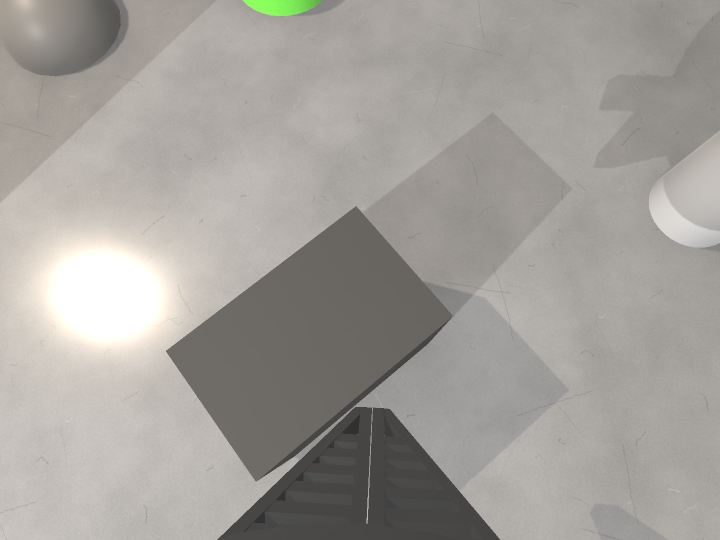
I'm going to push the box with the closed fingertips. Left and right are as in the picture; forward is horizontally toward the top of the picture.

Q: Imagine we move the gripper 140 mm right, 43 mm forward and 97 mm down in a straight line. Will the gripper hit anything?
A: No.
